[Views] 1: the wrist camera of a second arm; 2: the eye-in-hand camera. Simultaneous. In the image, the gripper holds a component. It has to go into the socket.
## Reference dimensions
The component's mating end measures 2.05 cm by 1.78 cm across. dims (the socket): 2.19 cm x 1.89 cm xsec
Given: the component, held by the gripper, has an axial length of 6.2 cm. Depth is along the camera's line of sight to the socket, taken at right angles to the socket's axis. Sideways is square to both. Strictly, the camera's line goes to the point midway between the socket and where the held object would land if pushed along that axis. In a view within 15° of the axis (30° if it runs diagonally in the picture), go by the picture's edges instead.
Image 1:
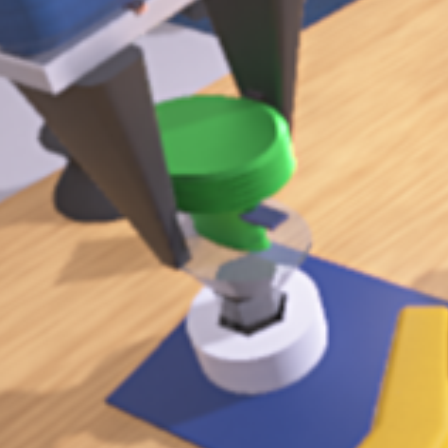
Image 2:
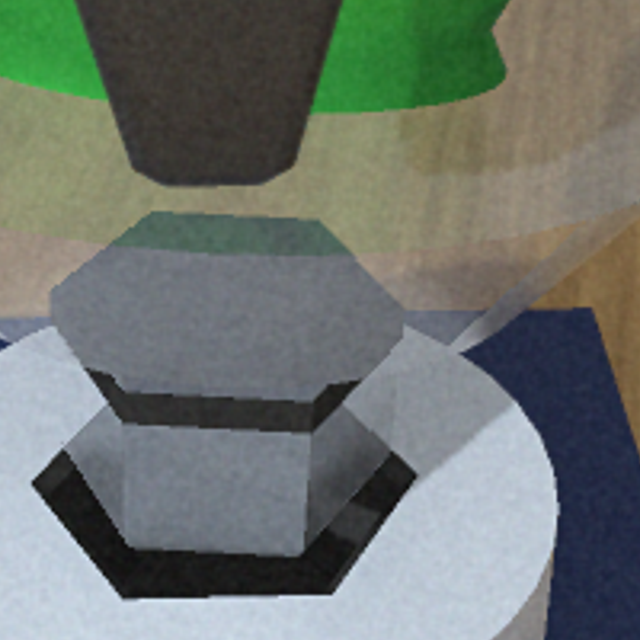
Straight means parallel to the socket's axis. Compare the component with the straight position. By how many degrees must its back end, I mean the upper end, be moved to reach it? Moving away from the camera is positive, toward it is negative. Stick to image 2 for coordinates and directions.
+2°
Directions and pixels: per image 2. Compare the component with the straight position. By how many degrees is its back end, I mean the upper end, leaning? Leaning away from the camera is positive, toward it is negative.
-2°
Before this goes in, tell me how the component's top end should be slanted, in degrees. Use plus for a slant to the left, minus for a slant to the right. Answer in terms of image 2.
+2°
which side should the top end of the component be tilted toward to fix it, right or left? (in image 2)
left
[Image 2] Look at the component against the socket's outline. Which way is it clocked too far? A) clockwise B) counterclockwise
A
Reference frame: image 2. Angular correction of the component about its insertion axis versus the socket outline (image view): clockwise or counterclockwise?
counterclockwise
